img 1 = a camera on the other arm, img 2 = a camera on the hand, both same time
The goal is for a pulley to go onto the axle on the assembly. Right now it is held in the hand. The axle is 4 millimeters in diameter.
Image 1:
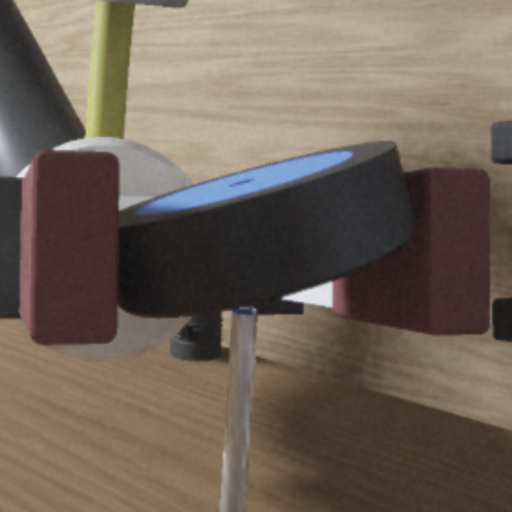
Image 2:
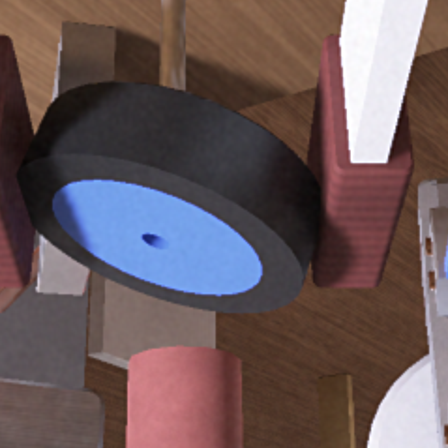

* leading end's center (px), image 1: [265, 265]
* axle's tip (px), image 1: [245, 307]
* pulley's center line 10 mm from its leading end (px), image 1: [248, 201]
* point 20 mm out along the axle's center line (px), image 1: [252, 177]
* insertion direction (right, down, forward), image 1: [-0.05, 0.99, 0.12]
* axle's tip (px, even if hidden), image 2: [171, 119]
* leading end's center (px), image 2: [183, 169]
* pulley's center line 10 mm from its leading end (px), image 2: [162, 224]
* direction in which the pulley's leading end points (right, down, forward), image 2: [0.31, -0.84, 0.44]
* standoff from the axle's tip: 7 mm
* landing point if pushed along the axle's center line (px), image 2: [184, 128]
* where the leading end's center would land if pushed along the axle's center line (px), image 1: [262, 311]
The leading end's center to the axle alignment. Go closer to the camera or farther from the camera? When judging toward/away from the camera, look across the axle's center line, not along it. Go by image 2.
closer
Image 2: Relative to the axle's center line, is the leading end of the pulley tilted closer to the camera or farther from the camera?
farther
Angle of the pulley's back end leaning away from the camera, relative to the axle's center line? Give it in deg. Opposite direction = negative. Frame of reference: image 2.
-3.6
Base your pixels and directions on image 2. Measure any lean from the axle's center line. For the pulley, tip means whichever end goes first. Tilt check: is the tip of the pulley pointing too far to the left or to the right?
right
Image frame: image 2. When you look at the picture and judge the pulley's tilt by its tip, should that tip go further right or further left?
The tip should go further left.
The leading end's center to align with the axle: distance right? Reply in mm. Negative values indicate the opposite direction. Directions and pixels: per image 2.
-2
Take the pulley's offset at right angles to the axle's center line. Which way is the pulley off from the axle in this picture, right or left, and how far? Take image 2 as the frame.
Right, 2 mm
